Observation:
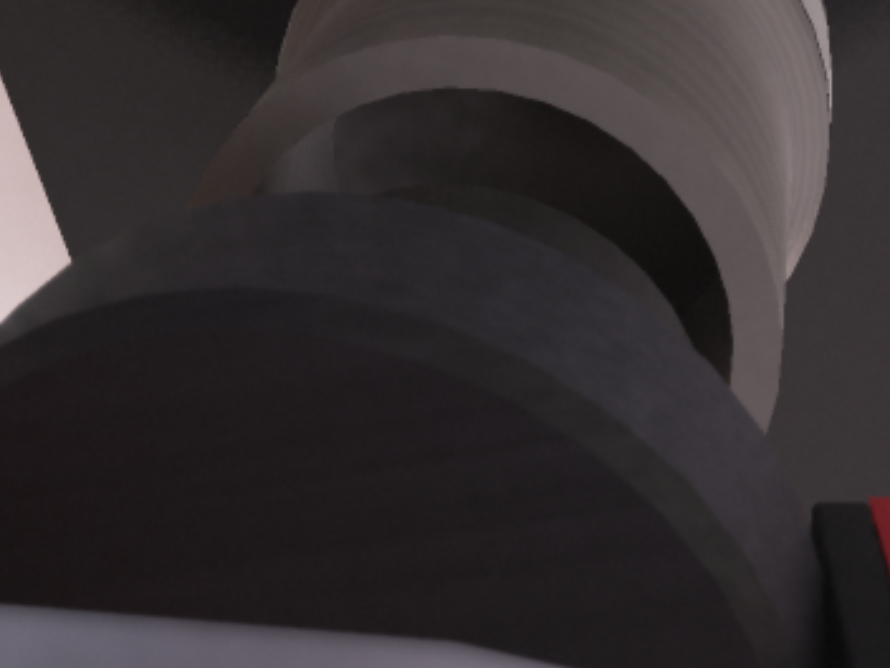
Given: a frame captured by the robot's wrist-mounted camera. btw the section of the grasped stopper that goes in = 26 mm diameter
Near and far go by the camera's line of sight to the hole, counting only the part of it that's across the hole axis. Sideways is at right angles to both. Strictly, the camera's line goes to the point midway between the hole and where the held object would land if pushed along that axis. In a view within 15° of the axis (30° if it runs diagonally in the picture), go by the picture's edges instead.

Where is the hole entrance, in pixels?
[473, 345]
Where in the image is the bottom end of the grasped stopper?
[465, 421]
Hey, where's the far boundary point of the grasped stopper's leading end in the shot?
[396, 612]
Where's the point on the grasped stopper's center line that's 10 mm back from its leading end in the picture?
[421, 520]
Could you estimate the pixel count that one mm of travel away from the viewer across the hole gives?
17.7
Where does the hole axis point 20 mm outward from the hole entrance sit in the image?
[403, 533]
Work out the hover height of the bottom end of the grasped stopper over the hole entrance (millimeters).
8.4
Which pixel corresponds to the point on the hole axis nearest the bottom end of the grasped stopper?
[447, 416]
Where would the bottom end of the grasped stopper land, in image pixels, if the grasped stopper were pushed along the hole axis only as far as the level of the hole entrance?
[491, 350]
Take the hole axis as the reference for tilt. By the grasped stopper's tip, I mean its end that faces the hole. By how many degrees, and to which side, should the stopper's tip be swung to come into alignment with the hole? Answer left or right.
2 degrees, left
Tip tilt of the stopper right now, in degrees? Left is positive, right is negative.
-2°
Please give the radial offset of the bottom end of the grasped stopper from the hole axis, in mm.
0.9
